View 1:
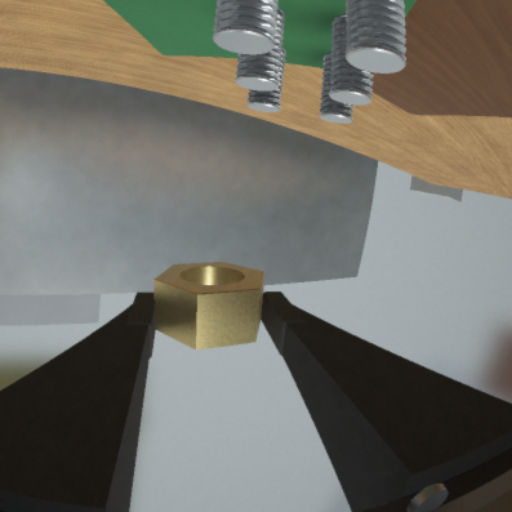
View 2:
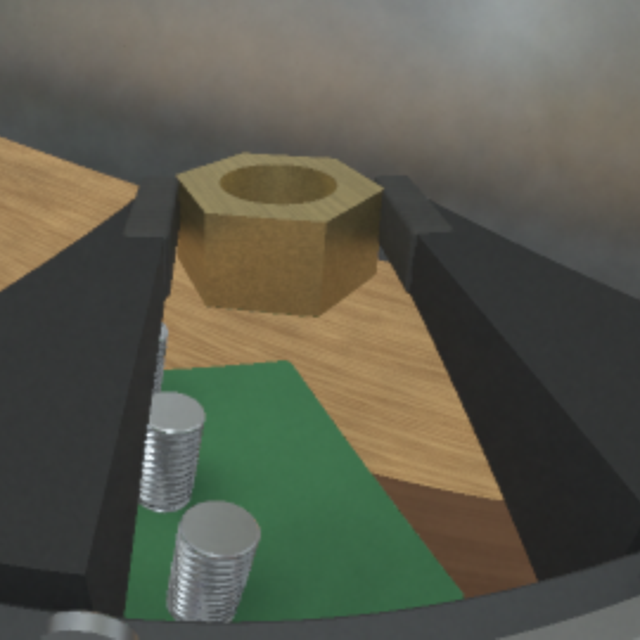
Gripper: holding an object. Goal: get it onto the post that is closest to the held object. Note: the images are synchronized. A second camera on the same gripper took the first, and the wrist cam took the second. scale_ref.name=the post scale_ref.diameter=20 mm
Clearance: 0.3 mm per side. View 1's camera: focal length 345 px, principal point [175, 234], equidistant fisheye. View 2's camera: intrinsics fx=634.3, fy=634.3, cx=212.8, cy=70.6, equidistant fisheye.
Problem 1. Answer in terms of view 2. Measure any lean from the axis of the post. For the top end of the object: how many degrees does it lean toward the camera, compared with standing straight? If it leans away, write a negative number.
+2°
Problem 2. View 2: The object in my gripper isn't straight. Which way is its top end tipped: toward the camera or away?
Toward the camera.
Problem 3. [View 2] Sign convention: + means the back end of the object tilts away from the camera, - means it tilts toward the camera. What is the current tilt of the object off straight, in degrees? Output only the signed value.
-2
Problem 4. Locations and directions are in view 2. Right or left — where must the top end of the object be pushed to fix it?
It must be pushed to the right.
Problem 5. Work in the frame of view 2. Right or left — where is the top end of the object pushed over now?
It is pushed over to the left.
